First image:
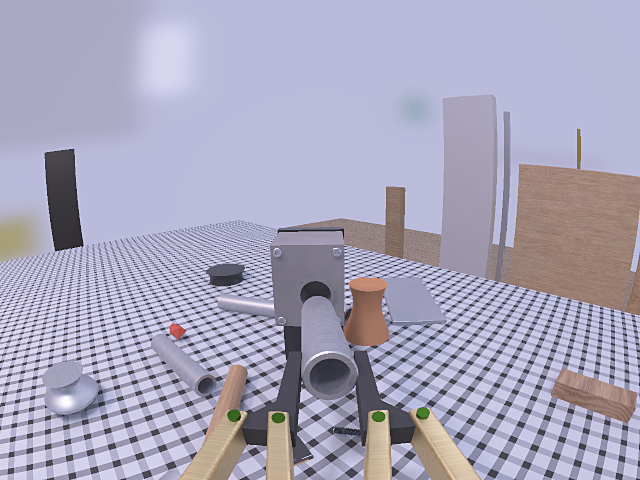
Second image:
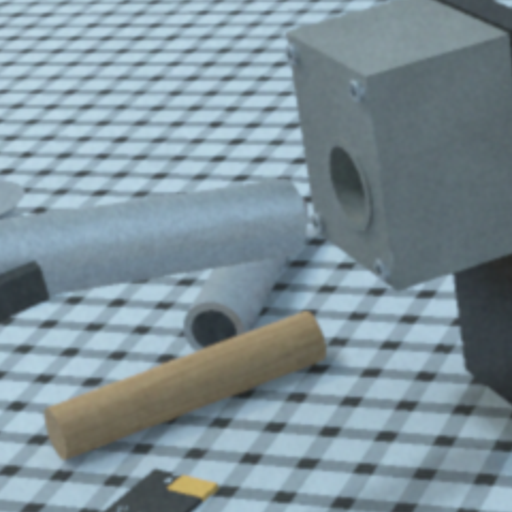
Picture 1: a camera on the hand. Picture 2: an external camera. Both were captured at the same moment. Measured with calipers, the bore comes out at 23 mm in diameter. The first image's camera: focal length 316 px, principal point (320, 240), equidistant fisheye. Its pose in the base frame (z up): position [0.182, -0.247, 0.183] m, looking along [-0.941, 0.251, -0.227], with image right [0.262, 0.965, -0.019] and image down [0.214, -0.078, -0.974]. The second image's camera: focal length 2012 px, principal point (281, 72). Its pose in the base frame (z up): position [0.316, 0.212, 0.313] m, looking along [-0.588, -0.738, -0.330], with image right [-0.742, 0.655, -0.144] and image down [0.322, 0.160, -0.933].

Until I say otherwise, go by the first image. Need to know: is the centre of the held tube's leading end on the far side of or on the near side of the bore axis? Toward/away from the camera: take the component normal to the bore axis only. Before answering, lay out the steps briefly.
The first image: leading end at (317, 311), bore at (315, 295)
The second image: leading end at (287, 216), bore at (347, 184)
Let g be the gap along the axis, d the offset away from the first image's camera, and s the offset to the right in the first image
s ≈ 2.5 mm
In the first image it looks 10.6 mm out along the axis: 0.4 g + 0.92 d - 0.01 s = 10.6
In the second image it looks 18.9 mm out along the axis: 0.93 g + 0.18 d - 0.31 s = 18.9
Solving: g = 20.7 mm, d = 2.6 mm
Answer: far side
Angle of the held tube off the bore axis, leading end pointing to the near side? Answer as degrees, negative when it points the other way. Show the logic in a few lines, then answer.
Leading end at (317, 311)
50 mm back along its center line: (322, 335)
If it were straight, that would be at (314, 351)
The difference has a component of 15.5 px to the near side
At about 1.57 px/mm, that's 15.5 / 1.57 = 9.9 mm
Its tail end leans asin(9.9 / 50) = 11° that way, so its leading end points to the far side
Answer: -11
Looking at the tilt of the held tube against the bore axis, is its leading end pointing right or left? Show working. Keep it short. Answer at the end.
Leading end at (317, 311)
50 mm back along its center line: (322, 335)
If it were straight, that would be at (314, 351)
The difference has a component of 6.3 px right
At about 1.89 px/mm, that's 6.3 / 1.89 = 3.3 mm
Its tail end leans asin(3.3 / 50) = 4° that way, so its leading end points left
Answer: left
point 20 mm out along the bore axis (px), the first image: (314, 307)
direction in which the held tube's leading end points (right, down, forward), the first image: [-0.06, -0.04, 1.00]
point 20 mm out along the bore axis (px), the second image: (284, 204)
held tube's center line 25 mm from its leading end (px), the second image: (208, 229)
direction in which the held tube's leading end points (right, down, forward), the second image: [0.87, -0.10, 0.48]
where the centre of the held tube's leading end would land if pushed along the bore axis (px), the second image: (352, 196)
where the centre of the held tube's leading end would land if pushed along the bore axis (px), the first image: (318, 299)
